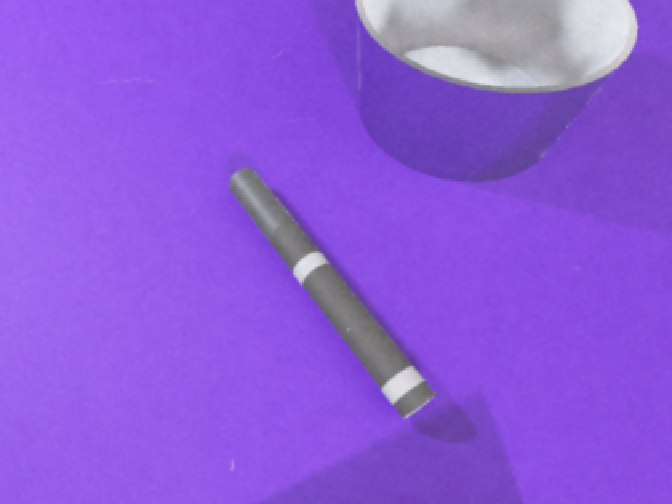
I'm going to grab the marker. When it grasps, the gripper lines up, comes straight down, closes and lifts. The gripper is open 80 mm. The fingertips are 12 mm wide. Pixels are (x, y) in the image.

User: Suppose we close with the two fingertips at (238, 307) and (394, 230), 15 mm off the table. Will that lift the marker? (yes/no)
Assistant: no
